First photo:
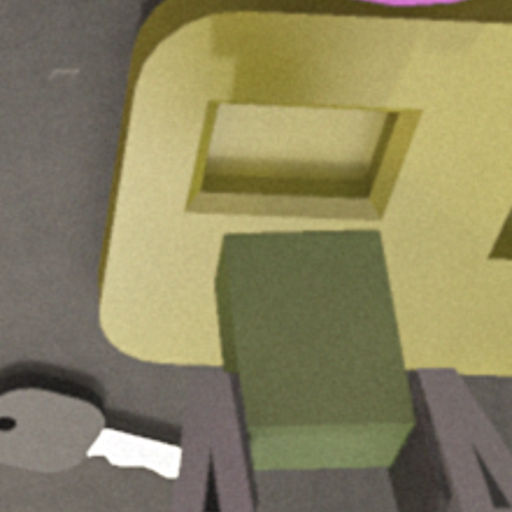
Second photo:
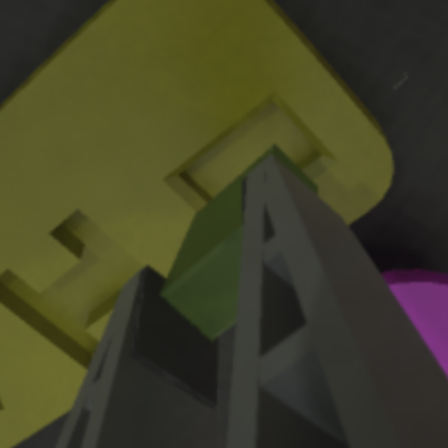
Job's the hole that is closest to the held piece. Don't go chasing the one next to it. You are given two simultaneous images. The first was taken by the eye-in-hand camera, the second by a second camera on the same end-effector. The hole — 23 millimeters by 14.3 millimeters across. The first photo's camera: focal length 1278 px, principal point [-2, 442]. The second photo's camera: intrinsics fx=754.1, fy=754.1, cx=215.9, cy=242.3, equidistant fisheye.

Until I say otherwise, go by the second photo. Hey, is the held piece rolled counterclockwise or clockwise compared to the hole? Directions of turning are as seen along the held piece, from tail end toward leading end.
counterclockwise
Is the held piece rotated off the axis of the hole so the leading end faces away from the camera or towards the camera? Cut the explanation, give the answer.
away
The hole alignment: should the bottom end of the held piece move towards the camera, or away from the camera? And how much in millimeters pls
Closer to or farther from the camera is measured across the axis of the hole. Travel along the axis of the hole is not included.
away, 3 mm
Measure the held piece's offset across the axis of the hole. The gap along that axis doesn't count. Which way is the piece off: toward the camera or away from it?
Toward the camera, 3 mm.
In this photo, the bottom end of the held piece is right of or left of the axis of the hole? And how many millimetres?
right, 1 mm
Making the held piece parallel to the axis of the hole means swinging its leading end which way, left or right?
left
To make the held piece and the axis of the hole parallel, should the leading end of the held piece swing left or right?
left
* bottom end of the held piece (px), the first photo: [293, 251]
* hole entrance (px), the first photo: [299, 163]
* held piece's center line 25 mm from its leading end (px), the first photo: [319, 431]
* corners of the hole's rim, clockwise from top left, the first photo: [221, 113], [403, 121], [371, 209], [201, 202]
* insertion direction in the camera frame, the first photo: [0.00, -0.78, 0.63]
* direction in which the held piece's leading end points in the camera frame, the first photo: [-0.01, -0.89, 0.46]
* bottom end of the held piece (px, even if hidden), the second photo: [255, 199]
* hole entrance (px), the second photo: [250, 170]
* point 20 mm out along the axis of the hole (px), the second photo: [252, 231]
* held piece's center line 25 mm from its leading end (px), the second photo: [234, 273]
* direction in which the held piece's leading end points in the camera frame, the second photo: [0.16, -0.45, 0.88]
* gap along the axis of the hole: 15 mm
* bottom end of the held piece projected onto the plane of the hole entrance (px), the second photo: [253, 156]
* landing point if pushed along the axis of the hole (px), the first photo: [277, 173]
